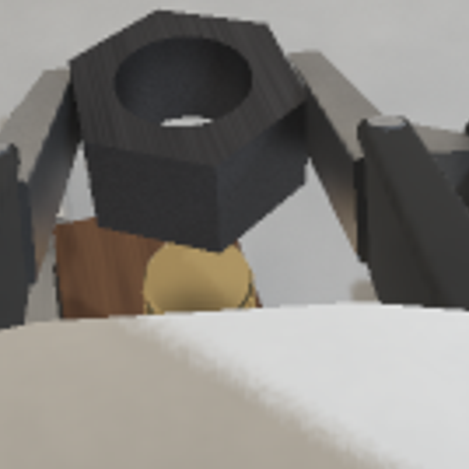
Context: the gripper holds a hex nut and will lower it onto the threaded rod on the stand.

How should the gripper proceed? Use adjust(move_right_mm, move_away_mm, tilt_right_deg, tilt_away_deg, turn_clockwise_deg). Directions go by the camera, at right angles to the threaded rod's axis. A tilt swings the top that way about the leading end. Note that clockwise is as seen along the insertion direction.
adjust(0.0, 0.2, 0, 0, 0)

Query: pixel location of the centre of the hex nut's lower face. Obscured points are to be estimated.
(189, 161)

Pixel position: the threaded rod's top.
(197, 277)

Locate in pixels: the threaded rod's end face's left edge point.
(146, 280)

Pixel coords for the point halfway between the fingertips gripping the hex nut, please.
(183, 95)

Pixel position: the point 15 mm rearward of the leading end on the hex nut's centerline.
(184, 101)

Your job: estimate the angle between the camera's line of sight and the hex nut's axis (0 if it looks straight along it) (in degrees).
45

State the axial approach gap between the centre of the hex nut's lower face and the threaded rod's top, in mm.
33.6

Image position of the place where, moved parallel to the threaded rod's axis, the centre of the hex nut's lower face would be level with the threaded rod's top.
(197, 278)

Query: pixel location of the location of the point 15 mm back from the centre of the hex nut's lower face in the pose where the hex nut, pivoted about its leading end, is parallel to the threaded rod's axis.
(184, 101)
